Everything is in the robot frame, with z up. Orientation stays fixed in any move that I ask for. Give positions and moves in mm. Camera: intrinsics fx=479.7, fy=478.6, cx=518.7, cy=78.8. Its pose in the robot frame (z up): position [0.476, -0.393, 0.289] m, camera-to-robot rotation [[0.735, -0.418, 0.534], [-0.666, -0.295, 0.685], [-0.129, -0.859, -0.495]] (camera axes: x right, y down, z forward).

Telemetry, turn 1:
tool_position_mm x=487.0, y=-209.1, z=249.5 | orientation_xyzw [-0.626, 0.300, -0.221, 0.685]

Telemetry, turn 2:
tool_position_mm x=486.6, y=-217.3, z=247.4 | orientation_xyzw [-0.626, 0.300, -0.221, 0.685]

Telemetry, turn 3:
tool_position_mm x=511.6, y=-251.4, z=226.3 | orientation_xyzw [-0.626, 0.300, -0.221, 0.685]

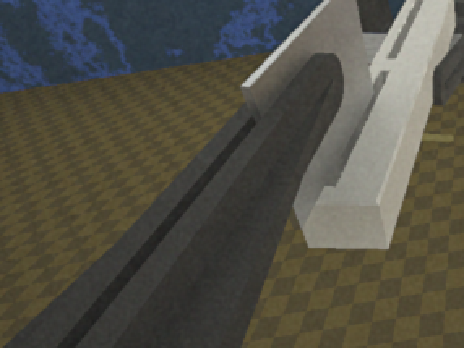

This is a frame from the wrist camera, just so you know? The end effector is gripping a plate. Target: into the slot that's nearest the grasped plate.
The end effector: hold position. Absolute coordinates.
x=511.6, y=-251.4, z=226.3
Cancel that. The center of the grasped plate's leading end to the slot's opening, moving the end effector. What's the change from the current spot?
x=13.8, y=13.2, z=-0.3
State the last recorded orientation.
[-0.626, 0.300, -0.221, 0.685]
